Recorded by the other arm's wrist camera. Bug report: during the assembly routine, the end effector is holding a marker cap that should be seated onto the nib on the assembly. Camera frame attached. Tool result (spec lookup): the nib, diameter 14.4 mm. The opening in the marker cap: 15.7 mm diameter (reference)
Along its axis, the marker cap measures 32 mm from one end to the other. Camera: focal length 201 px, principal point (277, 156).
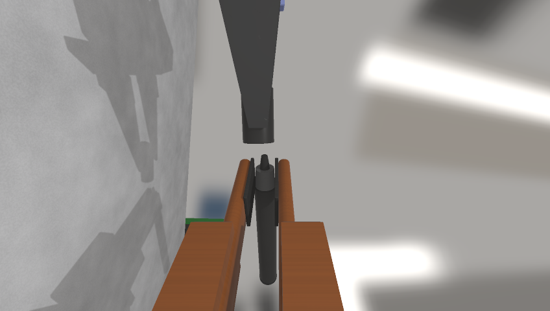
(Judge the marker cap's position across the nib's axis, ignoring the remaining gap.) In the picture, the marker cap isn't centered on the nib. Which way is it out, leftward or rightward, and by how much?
Leftward, 3 mm

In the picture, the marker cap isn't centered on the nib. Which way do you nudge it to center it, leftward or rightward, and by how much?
Rightward, 3 mm

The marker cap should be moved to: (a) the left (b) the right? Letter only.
b

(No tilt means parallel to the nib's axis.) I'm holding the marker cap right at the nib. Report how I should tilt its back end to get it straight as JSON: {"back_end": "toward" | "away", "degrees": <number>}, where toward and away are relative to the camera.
{"back_end": "toward", "degrees": 17.5}

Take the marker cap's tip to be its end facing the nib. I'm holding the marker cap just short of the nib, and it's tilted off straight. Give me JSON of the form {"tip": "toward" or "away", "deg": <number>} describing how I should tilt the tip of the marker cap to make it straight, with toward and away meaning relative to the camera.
{"tip": "away", "deg": 17.5}

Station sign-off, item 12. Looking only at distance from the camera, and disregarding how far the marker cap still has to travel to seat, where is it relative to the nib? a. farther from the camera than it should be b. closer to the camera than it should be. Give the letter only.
b

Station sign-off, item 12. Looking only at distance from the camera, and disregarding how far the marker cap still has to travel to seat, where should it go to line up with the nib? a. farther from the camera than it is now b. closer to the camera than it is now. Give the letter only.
a
